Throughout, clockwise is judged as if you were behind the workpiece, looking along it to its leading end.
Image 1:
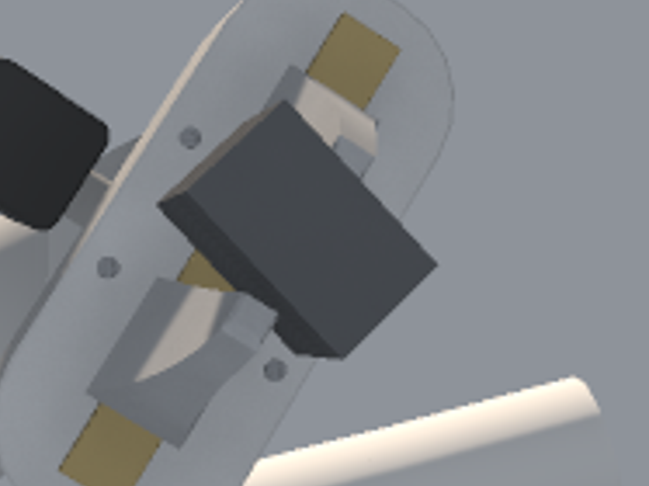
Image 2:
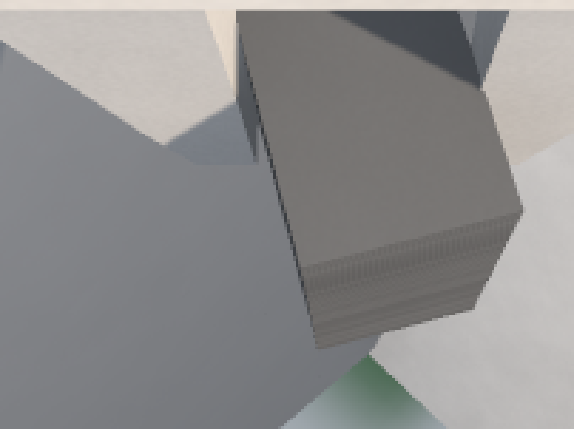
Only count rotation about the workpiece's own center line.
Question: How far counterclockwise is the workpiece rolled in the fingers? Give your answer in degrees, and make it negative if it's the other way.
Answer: +15.0

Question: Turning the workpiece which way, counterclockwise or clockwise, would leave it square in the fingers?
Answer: clockwise
